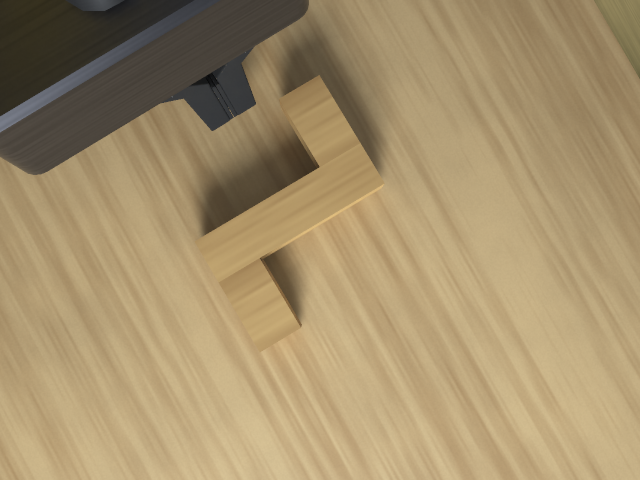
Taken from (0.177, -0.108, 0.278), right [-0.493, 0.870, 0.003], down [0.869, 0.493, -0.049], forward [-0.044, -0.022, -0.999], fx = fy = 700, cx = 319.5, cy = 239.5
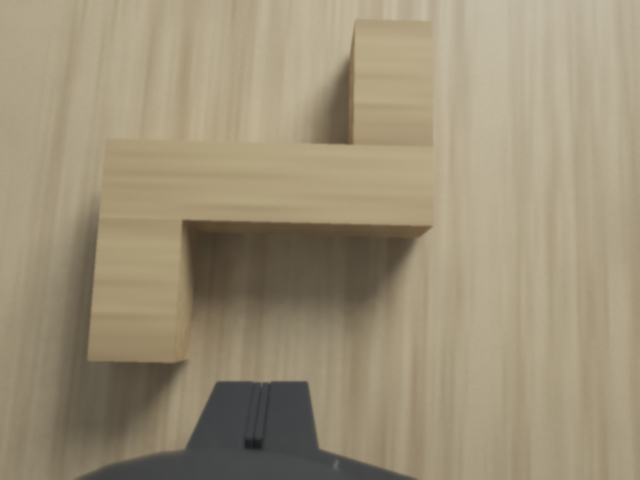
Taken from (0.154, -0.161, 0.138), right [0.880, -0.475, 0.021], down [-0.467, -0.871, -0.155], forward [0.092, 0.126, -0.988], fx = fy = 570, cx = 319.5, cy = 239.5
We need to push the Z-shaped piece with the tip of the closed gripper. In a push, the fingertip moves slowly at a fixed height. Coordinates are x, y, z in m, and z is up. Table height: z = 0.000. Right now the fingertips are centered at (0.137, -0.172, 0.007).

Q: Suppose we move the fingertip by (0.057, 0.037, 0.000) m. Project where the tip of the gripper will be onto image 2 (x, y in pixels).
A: (401, 156)

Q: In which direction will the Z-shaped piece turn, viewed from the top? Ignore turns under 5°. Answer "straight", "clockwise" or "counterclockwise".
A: counterclockwise
